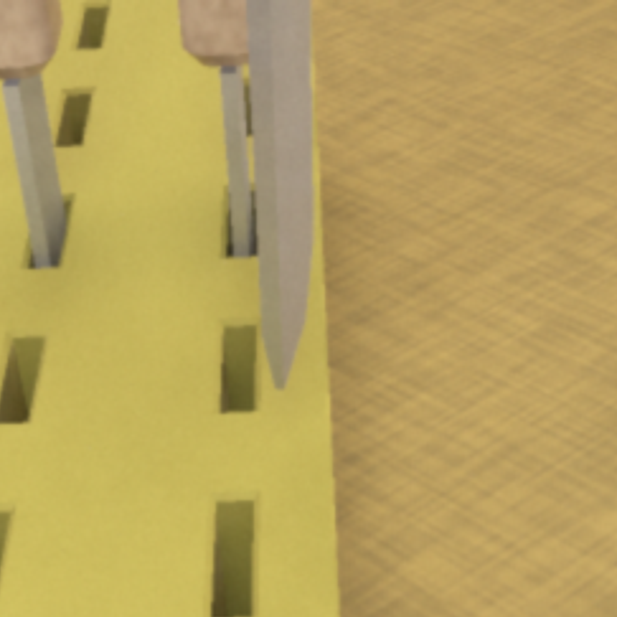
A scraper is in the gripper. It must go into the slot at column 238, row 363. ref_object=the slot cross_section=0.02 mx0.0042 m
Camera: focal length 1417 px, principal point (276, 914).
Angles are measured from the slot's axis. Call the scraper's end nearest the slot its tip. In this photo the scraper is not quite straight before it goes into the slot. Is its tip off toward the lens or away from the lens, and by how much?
Away from the lens, 5°

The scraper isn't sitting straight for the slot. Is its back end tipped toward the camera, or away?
Toward

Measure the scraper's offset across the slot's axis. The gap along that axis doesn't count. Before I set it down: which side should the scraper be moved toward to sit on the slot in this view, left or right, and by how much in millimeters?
Left, 6.0 millimeters

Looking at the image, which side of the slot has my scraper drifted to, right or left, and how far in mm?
Right, 6.0 mm

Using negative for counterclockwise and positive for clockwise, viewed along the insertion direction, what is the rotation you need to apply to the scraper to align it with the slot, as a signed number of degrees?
-11°

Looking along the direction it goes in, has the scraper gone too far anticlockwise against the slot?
No

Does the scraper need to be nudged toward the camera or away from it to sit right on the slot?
Away from it

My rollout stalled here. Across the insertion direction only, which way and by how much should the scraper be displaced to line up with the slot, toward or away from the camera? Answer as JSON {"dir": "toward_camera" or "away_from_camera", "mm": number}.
{"dir": "away_from_camera", "mm": 15.8}

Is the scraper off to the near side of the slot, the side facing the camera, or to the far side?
near
